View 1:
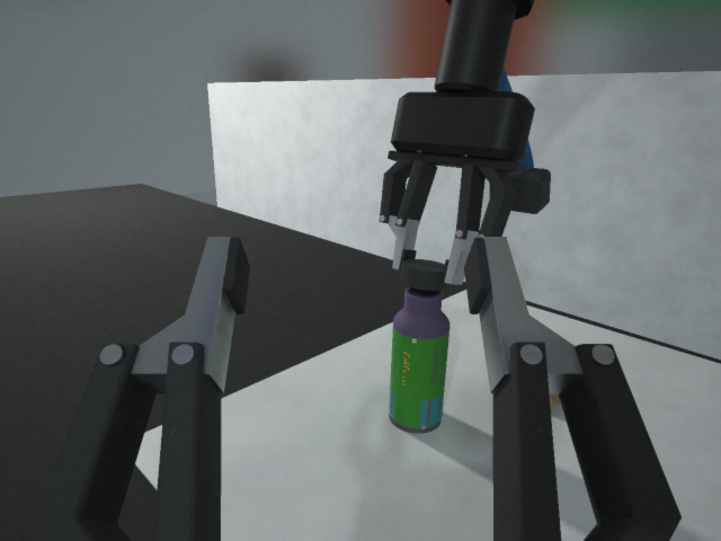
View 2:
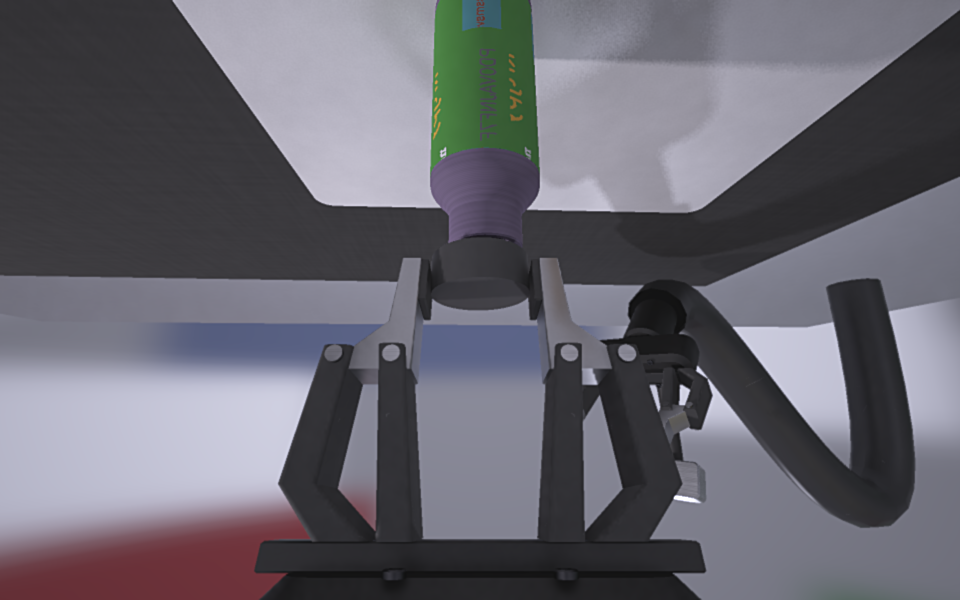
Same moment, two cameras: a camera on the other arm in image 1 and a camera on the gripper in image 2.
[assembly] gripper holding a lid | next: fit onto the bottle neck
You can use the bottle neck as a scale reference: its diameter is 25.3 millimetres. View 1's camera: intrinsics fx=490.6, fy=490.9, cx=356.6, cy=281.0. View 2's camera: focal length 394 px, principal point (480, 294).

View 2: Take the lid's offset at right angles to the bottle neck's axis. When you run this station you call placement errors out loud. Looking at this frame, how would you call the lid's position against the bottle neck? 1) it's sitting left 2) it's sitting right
1
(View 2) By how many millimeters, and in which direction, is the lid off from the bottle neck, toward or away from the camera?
2.5 mm toward the camera
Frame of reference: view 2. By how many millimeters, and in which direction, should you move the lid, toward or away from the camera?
2.5 mm away from the camera
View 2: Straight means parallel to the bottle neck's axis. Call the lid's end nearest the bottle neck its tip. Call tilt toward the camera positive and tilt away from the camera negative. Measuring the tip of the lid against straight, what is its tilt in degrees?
-5°
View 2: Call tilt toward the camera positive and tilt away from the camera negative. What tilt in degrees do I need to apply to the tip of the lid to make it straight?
+5°
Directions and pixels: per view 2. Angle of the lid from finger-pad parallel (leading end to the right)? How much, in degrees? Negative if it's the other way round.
-1
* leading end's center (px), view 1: (423, 283)
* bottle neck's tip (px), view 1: (423, 291)
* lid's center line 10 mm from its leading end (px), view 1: (425, 269)
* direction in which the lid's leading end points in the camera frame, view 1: [-0.09, 0.96, 0.28]
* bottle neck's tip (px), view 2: (485, 248)
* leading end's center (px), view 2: (479, 259)
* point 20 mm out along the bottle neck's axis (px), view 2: (486, 305)
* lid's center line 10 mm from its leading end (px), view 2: (480, 287)
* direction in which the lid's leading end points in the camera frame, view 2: [-0.02, -0.94, 0.34]
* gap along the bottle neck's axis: 4.8 mm
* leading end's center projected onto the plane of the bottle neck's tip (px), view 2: (479, 246)
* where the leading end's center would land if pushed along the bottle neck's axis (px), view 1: (423, 289)
